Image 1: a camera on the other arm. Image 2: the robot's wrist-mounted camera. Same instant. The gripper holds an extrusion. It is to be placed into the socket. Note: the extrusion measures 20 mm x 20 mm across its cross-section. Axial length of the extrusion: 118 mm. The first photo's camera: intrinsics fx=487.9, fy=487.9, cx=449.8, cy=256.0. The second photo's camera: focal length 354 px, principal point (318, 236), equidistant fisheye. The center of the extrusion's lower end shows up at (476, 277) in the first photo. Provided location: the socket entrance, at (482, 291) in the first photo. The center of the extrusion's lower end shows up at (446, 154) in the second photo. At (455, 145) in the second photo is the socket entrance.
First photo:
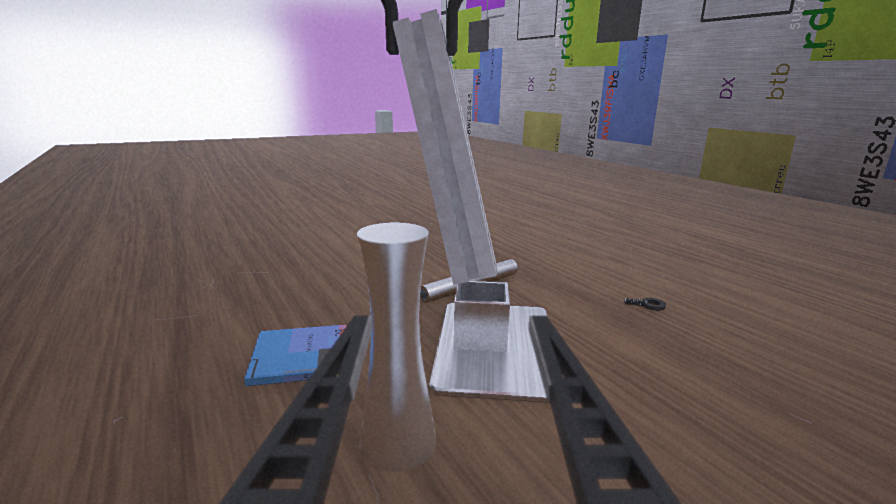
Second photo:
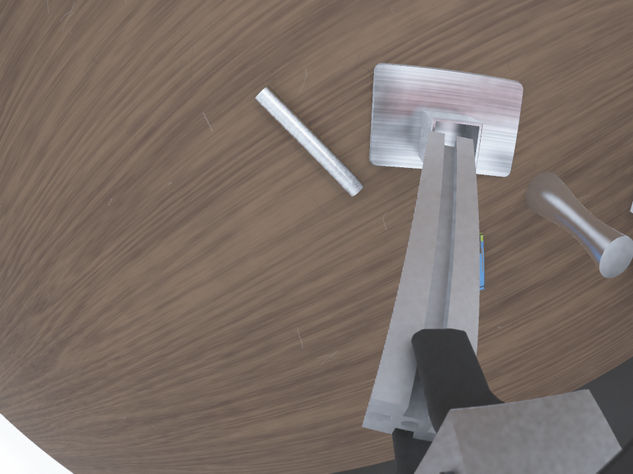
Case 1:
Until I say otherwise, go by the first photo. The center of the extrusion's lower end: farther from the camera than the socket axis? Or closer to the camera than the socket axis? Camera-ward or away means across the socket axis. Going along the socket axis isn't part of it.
Farther
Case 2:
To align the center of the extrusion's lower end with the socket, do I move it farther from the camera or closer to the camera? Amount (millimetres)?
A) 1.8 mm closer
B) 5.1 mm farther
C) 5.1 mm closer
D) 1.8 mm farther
C
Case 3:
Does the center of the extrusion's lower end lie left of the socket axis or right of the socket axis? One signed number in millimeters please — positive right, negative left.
-3.3
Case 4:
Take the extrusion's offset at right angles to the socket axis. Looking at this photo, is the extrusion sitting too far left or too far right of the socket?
It's sitting too far left.
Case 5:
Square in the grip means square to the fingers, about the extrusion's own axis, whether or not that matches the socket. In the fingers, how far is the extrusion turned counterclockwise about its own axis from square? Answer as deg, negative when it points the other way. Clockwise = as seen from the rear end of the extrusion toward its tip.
-2
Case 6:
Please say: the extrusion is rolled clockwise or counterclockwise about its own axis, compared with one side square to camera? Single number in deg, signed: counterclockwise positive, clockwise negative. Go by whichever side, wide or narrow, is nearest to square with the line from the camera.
-6
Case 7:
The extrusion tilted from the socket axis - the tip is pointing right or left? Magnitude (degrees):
15° right
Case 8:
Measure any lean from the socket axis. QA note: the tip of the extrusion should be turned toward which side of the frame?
Left
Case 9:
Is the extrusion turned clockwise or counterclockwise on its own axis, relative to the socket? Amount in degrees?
1° clockwise
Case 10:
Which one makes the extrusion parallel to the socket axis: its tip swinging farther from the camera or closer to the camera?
Farther
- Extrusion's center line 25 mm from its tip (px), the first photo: (464, 225)
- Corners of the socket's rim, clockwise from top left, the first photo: (461, 281), (505, 283), (506, 302), (458, 299)
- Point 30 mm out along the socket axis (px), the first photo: (485, 229)
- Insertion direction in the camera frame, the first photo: [-0.02, 0.94, 0.34]
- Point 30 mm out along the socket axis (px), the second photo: (475, 163)
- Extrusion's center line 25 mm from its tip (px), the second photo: (445, 184)
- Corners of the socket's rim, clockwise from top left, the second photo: (435, 121), (479, 126), (473, 169), (430, 165)
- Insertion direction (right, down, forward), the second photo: [0.09, -0.46, 0.88]
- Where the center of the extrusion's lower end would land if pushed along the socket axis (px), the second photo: (444, 151)
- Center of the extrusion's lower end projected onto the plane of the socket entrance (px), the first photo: (475, 286)
